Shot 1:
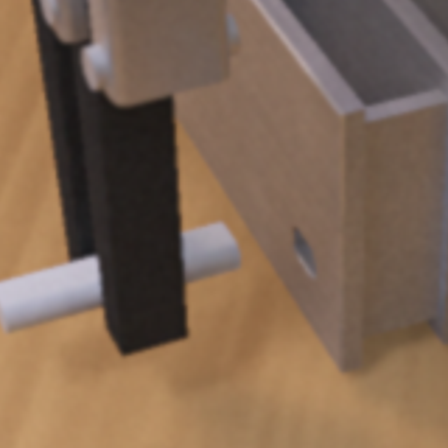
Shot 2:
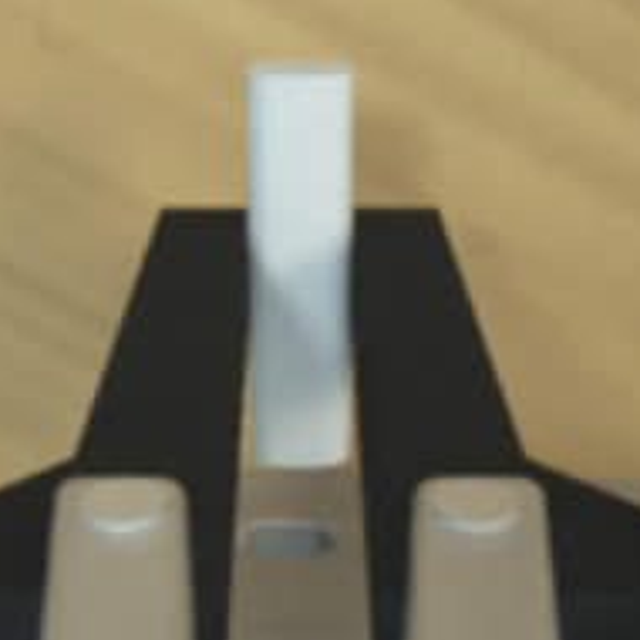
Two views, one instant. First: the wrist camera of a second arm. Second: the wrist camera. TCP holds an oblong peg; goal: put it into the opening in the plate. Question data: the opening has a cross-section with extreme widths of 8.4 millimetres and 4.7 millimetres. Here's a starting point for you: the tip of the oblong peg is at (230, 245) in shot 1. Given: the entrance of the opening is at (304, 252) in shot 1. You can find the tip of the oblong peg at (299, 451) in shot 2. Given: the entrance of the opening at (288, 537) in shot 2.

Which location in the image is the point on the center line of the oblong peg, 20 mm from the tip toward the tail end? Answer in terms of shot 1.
(89, 284)
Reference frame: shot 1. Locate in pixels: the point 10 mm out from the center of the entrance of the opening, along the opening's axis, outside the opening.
(236, 270)
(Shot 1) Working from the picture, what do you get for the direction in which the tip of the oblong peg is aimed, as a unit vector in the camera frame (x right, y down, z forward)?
[0.93, -0.28, 0.26]
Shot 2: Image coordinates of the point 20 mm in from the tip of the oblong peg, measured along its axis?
(299, 223)
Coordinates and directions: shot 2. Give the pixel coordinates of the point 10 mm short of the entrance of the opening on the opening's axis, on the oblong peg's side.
(290, 433)
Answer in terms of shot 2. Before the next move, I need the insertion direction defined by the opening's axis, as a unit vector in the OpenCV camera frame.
[-0.02, 0.95, 0.30]
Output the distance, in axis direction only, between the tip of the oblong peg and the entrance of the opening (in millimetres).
10
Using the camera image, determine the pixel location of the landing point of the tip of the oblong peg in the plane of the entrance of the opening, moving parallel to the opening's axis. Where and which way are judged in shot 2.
(297, 562)
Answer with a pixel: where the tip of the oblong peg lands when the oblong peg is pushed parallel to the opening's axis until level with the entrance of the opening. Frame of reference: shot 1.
(301, 226)
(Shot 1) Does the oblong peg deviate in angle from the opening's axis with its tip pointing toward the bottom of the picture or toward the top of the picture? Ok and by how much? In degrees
0.7° up
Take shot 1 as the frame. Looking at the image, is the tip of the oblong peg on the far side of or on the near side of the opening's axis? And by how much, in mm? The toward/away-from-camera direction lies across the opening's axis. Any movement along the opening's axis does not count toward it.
2 mm to the near side
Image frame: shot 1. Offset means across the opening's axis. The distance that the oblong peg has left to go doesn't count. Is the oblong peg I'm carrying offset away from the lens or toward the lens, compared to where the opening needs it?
It's offset toward the lens.
